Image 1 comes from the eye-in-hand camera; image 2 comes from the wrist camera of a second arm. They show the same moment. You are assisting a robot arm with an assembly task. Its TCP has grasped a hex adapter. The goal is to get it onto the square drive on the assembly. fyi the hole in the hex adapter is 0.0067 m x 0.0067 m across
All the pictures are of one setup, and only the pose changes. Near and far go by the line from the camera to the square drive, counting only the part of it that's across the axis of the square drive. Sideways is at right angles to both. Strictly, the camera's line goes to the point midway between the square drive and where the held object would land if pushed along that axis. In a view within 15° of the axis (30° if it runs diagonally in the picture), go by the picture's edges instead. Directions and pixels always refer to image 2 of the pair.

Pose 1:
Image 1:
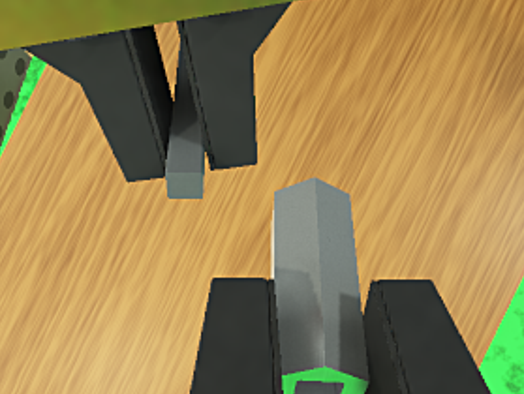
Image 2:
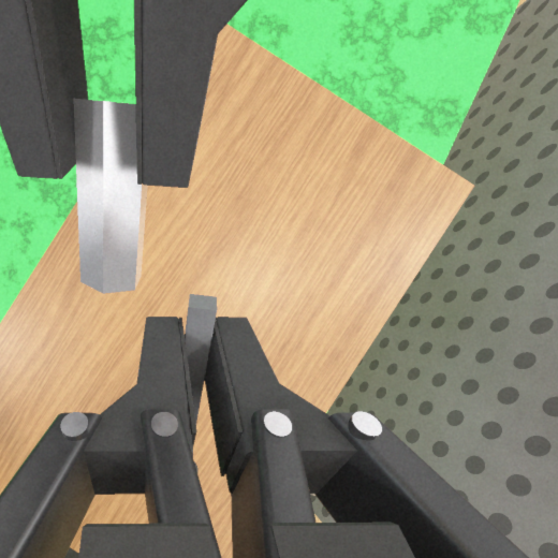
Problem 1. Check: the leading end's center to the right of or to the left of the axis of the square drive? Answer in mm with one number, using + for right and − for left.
-21.8
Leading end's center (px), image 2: (111, 280)
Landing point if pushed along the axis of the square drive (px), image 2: (111, 283)

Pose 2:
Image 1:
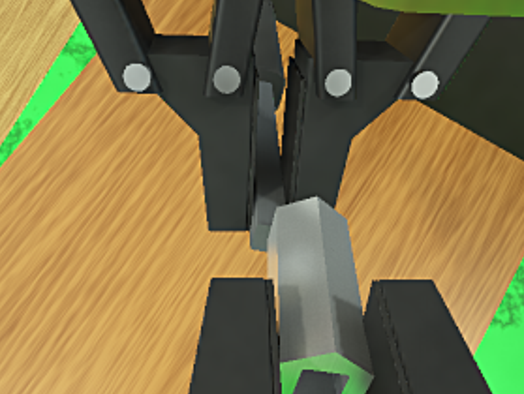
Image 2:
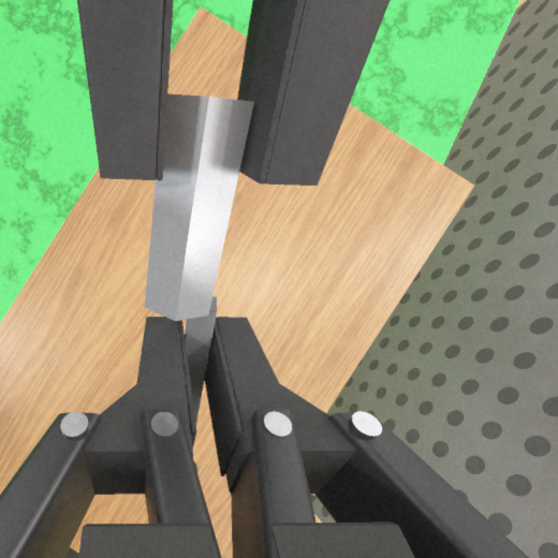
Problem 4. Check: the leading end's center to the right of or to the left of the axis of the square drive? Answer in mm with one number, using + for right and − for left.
-5.6
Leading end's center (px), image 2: (176, 303)
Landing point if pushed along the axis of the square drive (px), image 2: (176, 310)

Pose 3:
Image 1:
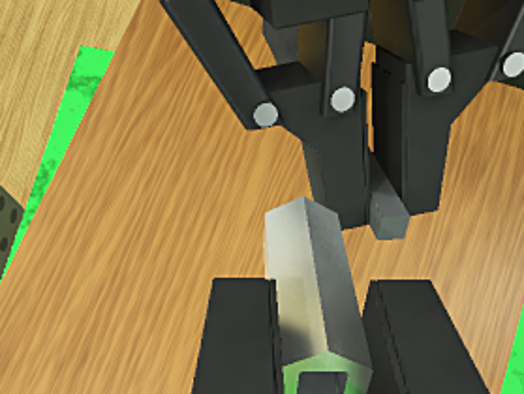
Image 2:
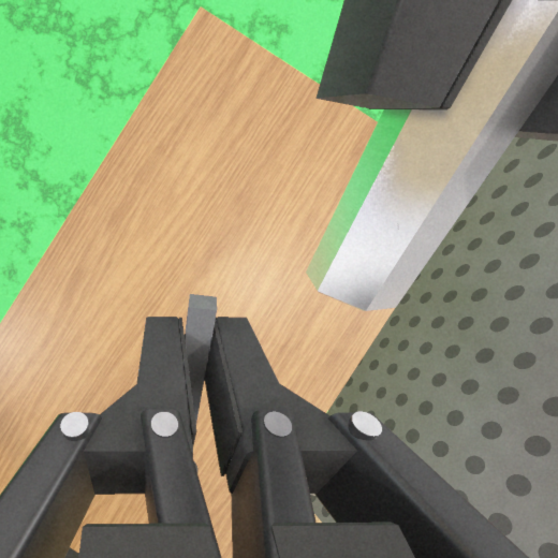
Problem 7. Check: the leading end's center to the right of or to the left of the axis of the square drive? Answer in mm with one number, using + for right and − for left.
25.8
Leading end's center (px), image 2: (347, 290)
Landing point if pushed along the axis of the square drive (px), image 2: (326, 339)

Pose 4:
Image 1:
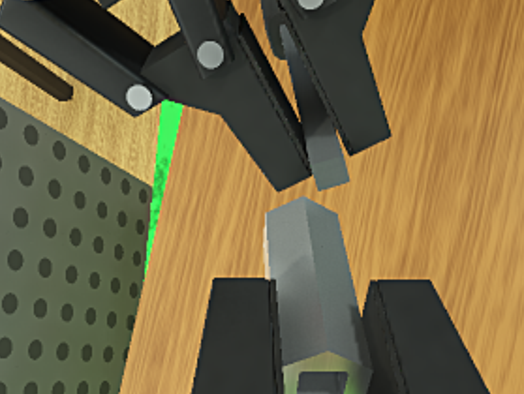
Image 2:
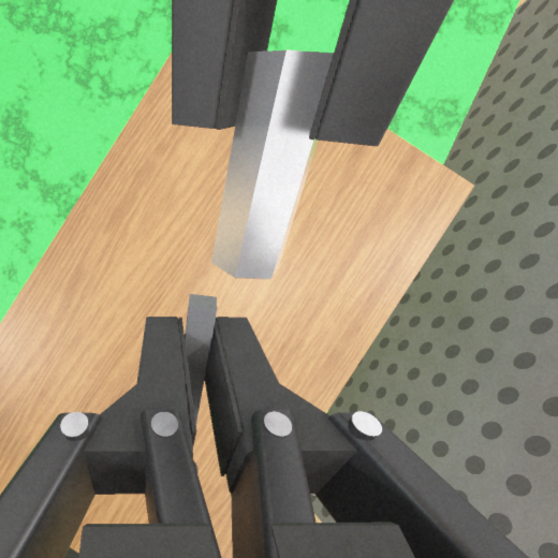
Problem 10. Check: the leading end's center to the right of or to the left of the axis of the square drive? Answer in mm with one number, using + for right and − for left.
7.7
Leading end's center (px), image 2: (245, 265)
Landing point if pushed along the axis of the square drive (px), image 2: (238, 297)
